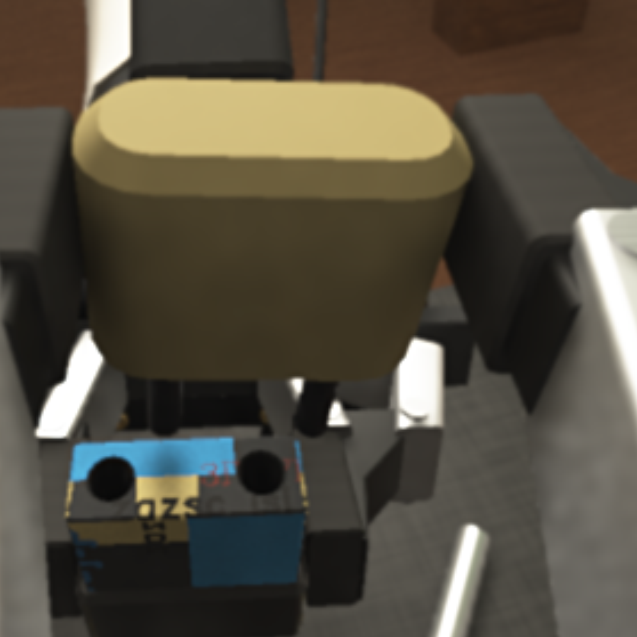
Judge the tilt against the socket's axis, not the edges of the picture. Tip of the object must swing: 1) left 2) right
2
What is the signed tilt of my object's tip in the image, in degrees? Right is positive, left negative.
-4°
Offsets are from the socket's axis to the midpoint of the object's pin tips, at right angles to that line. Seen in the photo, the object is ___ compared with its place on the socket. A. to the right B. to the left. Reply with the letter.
A
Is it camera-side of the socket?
No.
